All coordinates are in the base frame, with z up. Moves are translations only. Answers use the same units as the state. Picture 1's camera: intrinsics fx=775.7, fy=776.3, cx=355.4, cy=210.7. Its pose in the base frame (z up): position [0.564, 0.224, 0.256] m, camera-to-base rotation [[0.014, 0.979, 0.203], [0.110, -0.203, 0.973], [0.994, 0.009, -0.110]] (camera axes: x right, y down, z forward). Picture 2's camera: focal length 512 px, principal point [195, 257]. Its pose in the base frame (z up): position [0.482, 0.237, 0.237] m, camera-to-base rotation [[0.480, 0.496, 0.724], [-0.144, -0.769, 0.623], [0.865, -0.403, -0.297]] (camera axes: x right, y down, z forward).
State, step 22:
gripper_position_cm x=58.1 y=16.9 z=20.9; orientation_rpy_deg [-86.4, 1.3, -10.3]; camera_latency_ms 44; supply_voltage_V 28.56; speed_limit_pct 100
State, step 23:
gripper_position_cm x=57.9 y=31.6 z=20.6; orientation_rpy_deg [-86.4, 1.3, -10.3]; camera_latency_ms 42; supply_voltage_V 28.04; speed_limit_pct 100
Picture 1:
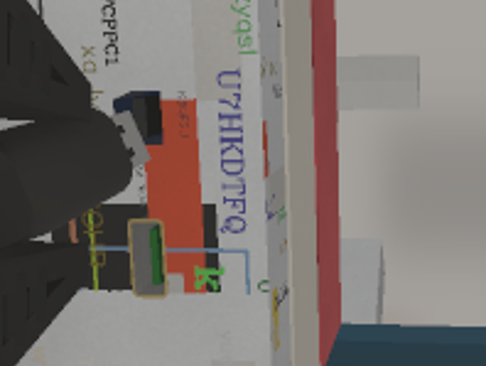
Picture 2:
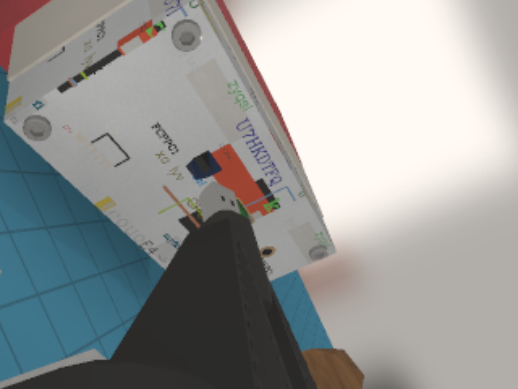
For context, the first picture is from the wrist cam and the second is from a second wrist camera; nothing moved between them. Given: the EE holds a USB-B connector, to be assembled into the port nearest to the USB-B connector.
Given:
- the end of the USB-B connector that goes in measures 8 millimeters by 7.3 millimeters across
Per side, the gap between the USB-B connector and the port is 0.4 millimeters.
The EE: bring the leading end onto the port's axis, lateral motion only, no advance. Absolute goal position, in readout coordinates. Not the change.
x=57.6 y=31.6 z=20.6
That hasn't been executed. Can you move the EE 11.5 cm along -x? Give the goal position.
x=46.4 y=31.6 z=20.6
